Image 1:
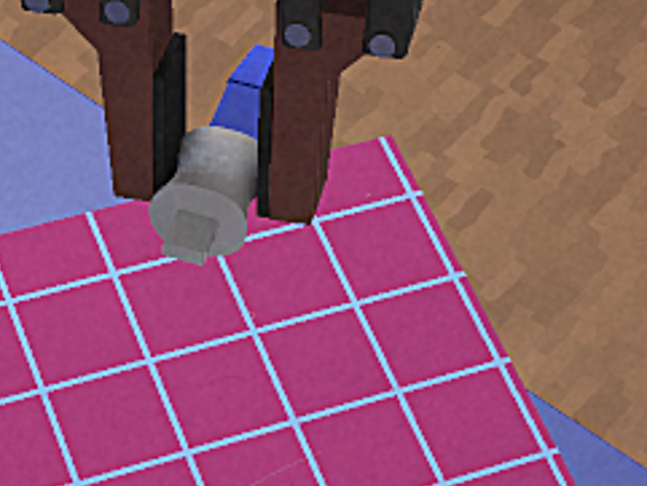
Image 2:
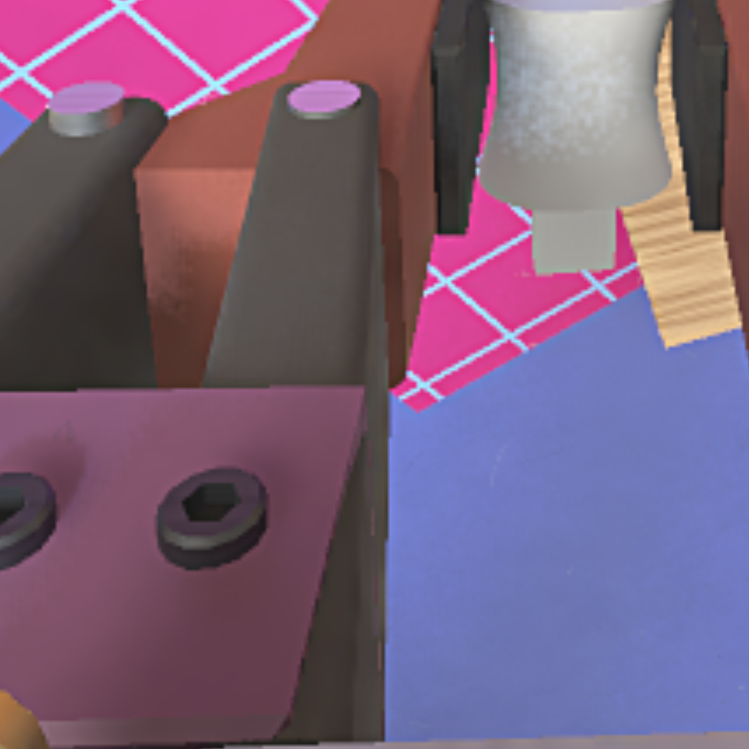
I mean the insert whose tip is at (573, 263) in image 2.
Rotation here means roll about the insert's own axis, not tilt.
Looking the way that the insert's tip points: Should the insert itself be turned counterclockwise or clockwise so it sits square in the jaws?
clockwise
